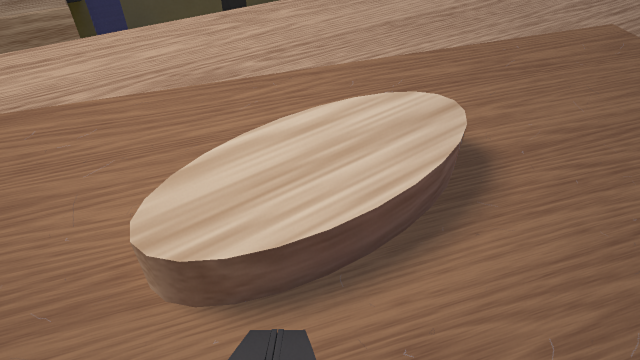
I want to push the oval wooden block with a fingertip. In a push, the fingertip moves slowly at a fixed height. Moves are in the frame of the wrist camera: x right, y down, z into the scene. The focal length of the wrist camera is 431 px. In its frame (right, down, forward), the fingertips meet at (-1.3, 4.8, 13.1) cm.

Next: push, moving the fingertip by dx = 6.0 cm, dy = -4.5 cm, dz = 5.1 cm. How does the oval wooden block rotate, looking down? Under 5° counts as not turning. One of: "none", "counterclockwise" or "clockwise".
none

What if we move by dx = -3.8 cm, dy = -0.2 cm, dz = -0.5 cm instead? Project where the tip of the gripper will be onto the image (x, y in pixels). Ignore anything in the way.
(147, 335)

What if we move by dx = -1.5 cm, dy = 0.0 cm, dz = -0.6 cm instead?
(224, 344)
